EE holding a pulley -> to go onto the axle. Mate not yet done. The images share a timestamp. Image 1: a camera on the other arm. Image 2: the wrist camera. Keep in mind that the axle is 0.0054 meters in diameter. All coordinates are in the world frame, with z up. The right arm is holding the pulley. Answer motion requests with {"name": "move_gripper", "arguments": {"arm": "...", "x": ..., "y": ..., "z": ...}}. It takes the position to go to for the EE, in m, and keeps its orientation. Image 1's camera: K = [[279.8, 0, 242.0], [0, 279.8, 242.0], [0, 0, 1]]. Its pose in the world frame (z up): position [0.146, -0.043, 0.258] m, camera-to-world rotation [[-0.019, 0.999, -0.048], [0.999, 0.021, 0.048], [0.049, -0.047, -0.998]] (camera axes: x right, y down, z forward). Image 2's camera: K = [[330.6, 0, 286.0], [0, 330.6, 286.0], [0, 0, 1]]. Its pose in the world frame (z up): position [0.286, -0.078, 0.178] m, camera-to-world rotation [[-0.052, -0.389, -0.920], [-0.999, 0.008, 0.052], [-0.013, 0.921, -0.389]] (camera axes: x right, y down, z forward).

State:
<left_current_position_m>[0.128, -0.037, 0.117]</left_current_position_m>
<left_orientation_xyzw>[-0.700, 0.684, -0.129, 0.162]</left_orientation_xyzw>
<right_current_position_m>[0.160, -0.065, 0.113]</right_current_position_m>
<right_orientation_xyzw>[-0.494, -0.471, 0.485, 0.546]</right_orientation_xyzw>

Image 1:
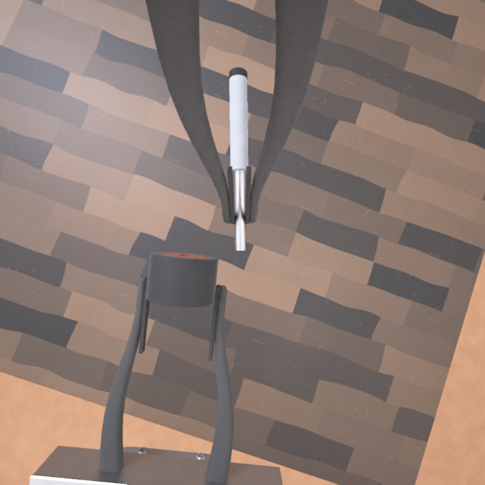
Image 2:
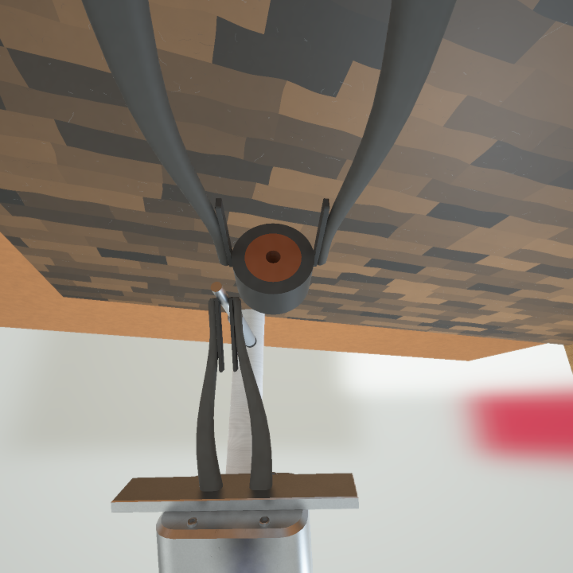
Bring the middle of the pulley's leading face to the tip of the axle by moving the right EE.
{"name": "move_gripper", "arguments": {"arm": "right", "x": 0.157, "y": -0.038, "z": 0.114}}

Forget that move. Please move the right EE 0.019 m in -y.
{"name": "move_gripper", "arguments": {"arm": "right", "x": 0.160, "y": -0.084, "z": 0.113}}

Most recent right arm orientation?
[-0.494, -0.471, 0.485, 0.546]
